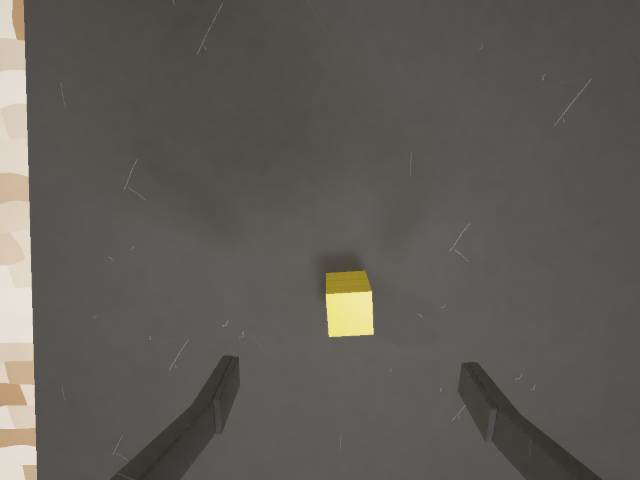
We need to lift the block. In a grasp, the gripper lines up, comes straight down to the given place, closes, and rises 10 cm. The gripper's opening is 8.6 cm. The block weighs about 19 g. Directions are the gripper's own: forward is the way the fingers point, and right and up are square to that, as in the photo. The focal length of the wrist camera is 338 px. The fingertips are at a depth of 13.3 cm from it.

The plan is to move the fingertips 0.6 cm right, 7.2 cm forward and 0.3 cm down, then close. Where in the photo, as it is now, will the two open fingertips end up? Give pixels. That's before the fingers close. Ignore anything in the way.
(279, 300) and (423, 304)

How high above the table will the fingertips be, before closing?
1.4 cm

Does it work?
Yes.

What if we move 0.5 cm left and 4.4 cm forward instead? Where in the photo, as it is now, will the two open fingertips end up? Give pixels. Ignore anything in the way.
(251, 317) and (417, 321)

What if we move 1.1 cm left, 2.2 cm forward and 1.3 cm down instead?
(228, 364) and (413, 369)
